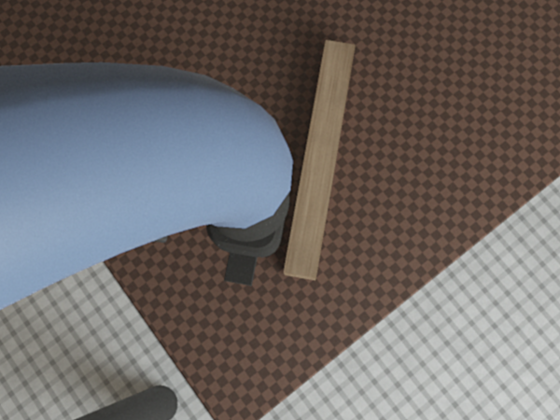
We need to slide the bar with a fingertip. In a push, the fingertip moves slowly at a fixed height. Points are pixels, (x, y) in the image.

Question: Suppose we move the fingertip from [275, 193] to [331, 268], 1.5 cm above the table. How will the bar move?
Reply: It slides, and turns counterclockwise by about 20° (seen from above).
